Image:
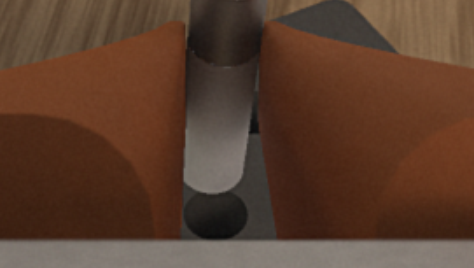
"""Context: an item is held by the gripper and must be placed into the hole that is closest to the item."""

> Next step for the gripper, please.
Swing the item's top 2.7° left and 3.5° away from the camera, pivoting on its tip. Shift the item 1.1 mm right. Then guide it straight in.

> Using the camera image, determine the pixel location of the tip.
(210, 168)

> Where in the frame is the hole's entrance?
(215, 214)

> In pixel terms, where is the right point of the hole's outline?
(247, 215)

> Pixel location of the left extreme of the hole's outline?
(183, 213)

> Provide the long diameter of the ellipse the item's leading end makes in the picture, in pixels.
62 px

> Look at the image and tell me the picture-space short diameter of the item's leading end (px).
50 px

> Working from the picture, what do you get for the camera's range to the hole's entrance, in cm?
18.6 cm

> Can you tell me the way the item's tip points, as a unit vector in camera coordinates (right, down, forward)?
[-0.06, 0.69, 0.72]

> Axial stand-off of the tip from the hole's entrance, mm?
11.8 mm

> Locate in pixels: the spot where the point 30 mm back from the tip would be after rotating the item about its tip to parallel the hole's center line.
(214, 31)

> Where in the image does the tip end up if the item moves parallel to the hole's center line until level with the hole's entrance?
(209, 213)
